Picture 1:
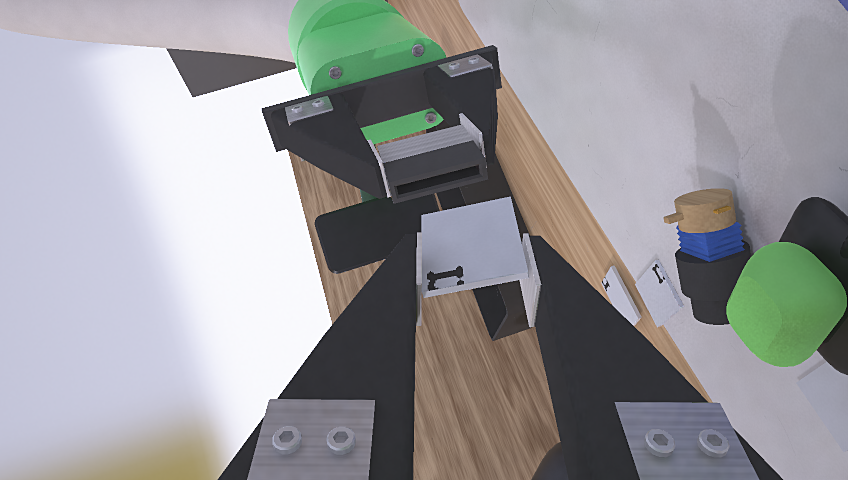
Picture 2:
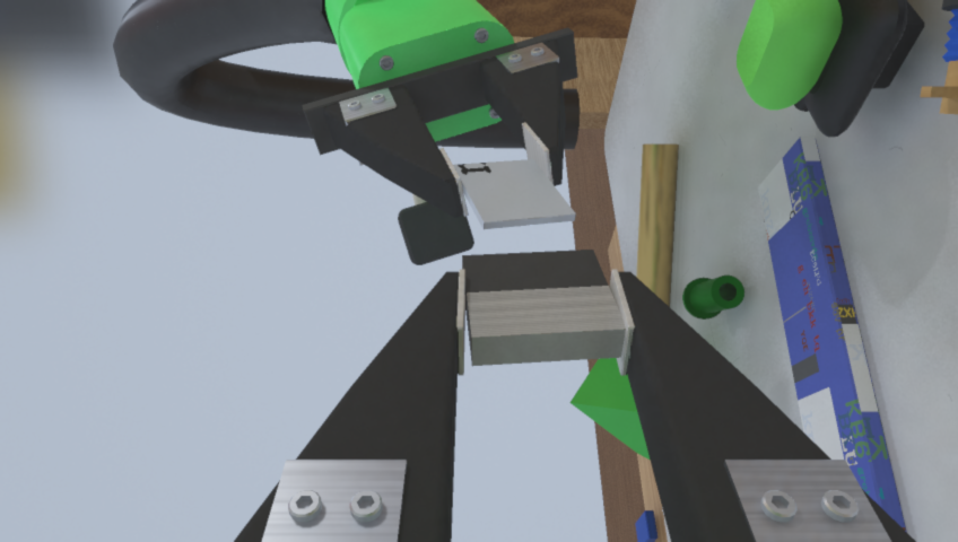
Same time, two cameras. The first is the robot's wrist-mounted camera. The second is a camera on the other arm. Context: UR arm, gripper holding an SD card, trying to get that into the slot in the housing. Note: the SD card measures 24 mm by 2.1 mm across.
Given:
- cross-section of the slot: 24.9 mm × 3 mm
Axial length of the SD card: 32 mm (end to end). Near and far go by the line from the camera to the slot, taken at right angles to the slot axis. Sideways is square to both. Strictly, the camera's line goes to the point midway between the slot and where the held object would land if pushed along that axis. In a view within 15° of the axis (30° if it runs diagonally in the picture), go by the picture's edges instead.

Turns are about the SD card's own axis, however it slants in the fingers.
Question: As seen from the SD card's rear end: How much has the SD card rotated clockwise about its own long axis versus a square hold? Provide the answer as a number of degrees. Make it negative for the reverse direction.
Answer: -15
